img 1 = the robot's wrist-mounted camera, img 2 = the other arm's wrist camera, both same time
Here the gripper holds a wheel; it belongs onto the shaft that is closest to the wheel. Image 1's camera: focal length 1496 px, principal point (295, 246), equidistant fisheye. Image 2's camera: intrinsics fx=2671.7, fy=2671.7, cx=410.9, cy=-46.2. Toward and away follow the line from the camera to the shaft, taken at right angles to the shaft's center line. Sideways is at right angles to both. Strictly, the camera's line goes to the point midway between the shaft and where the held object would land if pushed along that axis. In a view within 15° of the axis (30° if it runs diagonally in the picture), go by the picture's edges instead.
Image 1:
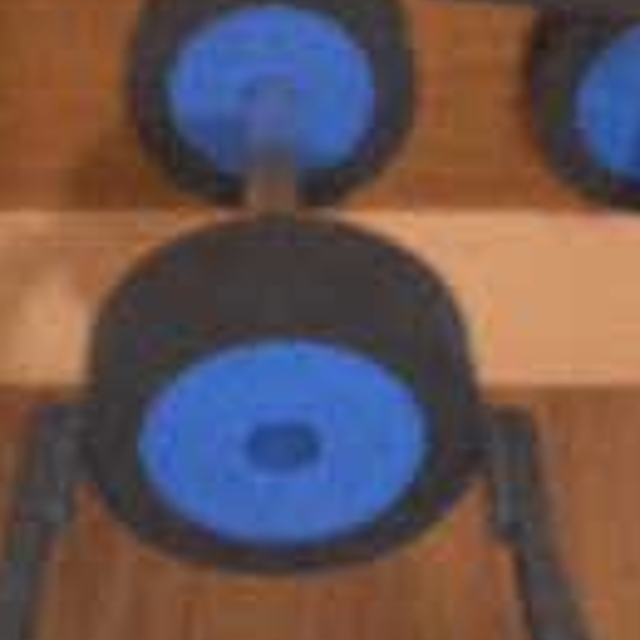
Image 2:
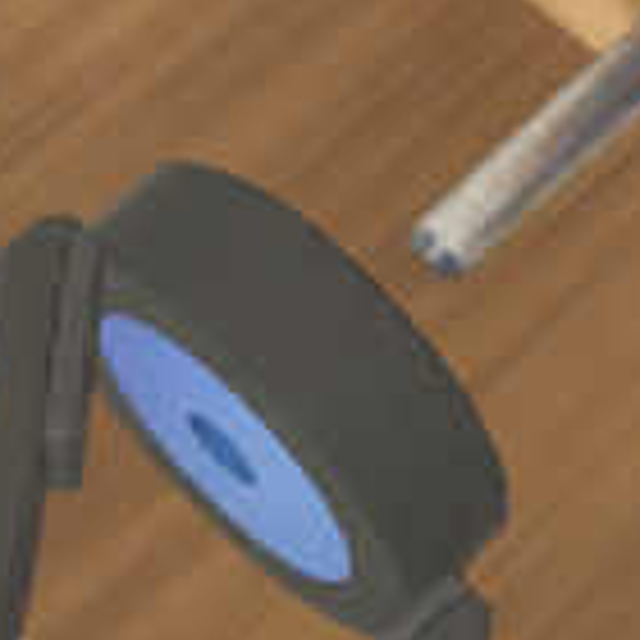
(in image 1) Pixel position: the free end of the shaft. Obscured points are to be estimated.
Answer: (270, 315)

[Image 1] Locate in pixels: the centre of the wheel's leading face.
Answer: (278, 363)

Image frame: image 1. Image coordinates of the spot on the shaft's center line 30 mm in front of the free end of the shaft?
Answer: (270, 525)

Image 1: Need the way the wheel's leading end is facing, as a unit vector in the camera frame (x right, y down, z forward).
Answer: [-0.04, -0.62, 0.79]

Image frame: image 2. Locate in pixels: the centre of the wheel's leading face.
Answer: (328, 346)

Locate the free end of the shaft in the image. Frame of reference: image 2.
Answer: (425, 266)

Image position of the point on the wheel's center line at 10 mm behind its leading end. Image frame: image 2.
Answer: (238, 434)

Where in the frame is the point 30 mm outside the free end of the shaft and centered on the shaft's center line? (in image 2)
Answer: (151, 518)

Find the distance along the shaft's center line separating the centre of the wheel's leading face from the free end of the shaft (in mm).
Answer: 11.6 mm

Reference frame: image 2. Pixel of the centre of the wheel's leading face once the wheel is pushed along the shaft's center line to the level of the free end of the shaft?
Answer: (432, 251)

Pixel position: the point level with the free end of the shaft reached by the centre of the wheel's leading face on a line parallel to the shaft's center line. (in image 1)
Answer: (278, 289)

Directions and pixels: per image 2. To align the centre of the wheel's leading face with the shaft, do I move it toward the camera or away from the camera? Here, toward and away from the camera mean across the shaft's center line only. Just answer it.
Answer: Away

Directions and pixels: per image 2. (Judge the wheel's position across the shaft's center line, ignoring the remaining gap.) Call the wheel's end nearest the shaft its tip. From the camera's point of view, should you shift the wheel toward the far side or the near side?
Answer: The far side

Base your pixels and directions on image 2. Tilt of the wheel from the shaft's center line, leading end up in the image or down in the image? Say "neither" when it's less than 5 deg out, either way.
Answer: neither

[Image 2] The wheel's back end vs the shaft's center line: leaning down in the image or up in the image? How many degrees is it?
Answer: Down, 1 deg

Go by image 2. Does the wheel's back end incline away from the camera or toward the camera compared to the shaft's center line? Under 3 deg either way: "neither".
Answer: neither
